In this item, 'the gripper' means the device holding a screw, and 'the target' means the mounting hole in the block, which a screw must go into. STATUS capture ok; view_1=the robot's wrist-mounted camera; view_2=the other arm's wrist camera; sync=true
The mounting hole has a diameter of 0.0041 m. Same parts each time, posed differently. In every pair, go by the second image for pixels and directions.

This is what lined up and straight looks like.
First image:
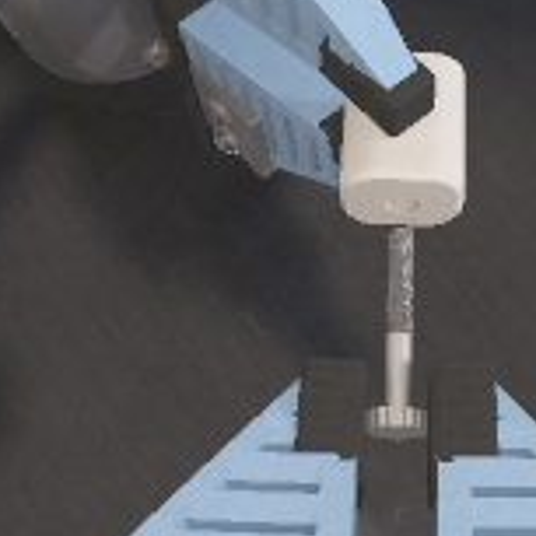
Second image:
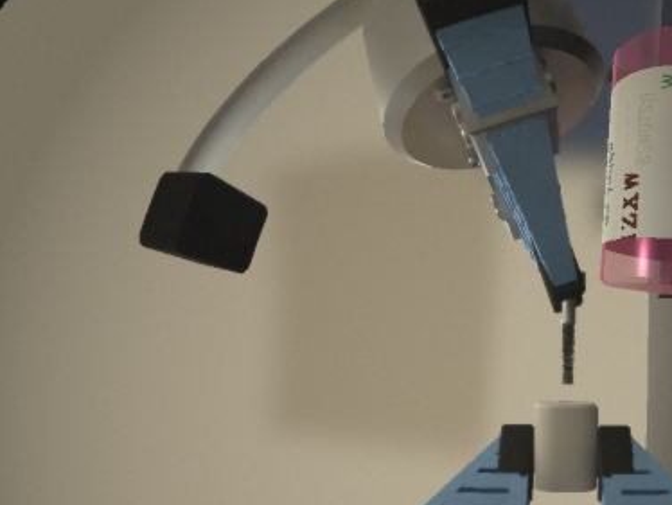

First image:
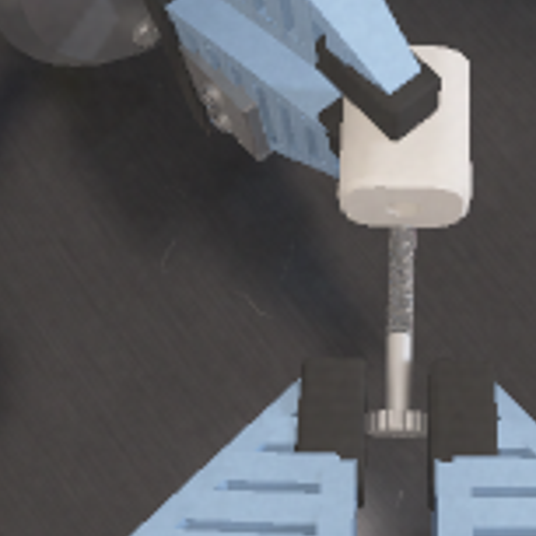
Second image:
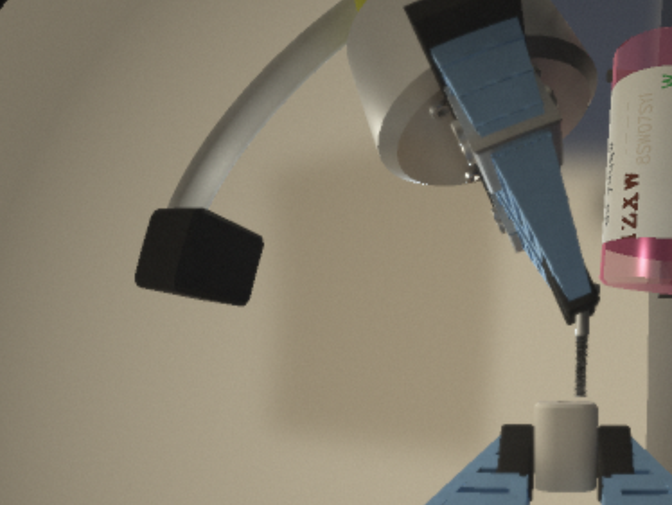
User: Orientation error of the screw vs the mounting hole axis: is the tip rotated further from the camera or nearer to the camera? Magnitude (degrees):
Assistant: 0 deg
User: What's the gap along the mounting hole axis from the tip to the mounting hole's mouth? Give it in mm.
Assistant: 1.2 mm

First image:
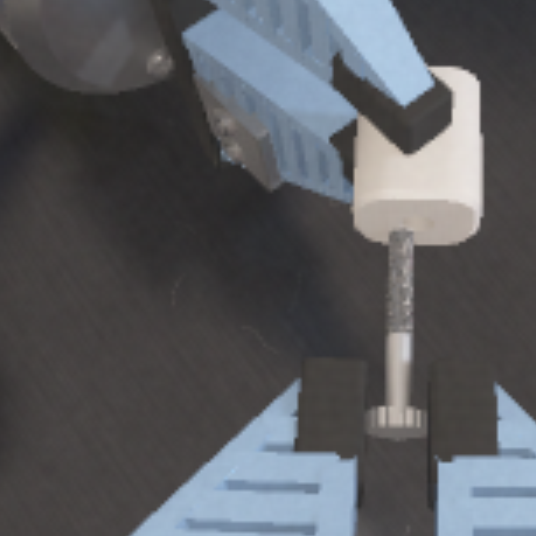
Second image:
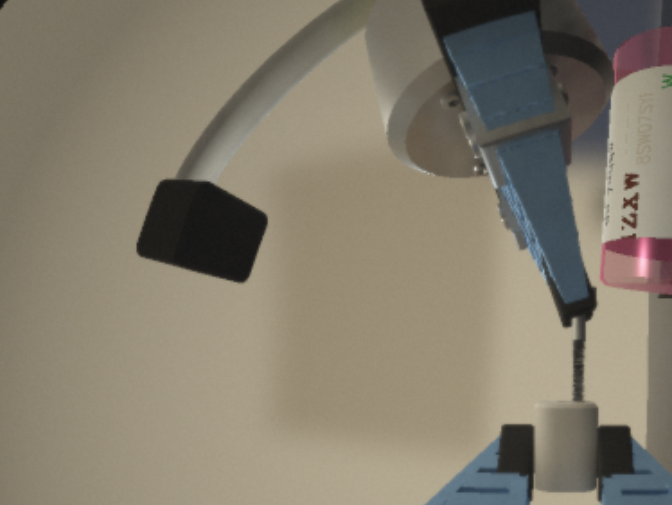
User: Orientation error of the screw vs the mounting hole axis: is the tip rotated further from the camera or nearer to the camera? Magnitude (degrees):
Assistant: 0 deg
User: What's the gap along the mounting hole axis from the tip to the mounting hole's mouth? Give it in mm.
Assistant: 0.2 mm

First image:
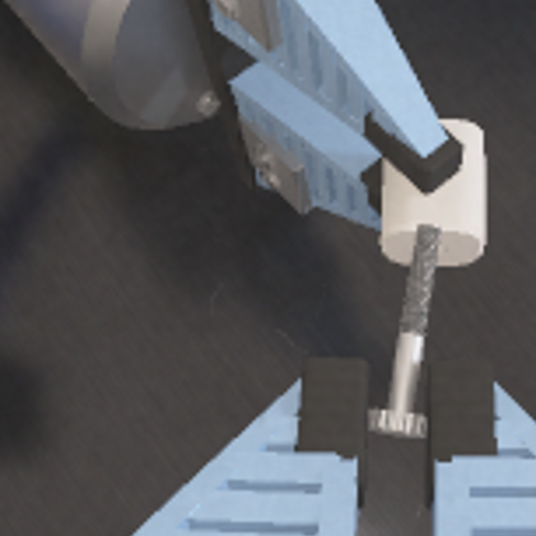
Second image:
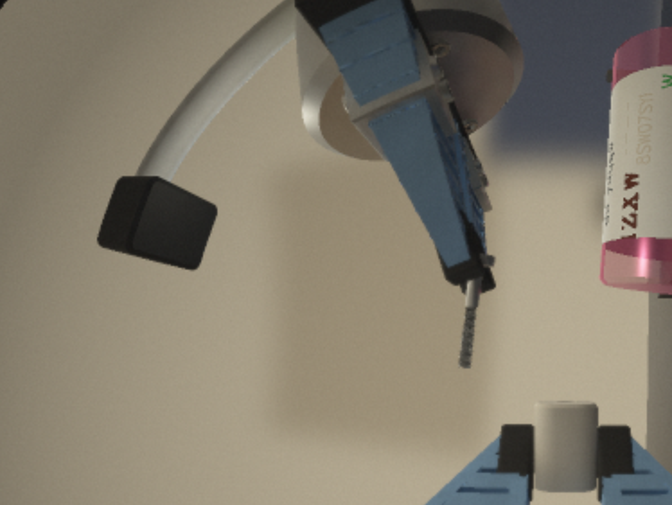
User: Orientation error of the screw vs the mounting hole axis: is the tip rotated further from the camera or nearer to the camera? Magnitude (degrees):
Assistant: further, 9 deg
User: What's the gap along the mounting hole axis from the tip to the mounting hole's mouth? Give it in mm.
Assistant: 7.4 mm

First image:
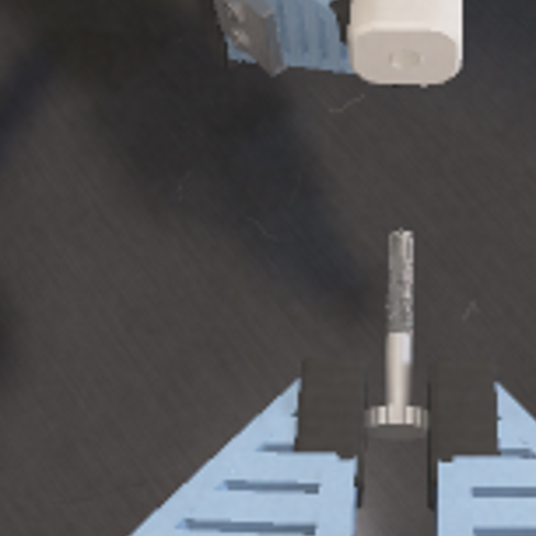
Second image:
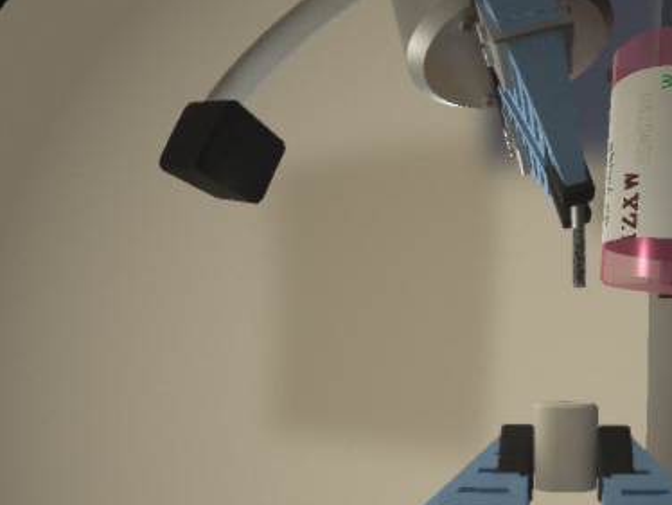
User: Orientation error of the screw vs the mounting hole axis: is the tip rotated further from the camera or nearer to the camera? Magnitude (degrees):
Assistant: 0 deg
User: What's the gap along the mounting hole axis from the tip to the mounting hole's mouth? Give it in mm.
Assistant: 25.1 mm

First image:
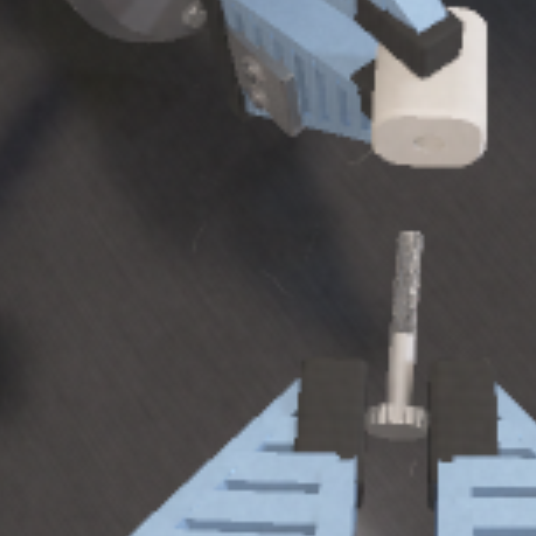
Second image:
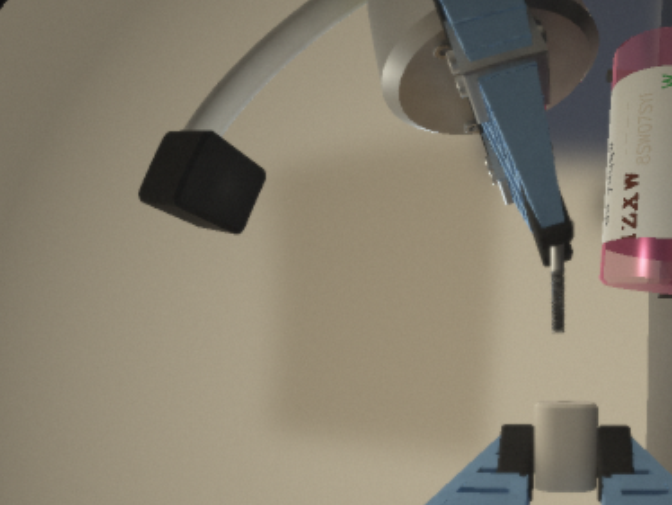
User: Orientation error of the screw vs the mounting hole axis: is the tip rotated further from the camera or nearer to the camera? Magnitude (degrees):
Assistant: further, 1 deg
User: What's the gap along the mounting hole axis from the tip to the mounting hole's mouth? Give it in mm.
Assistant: 14.7 mm
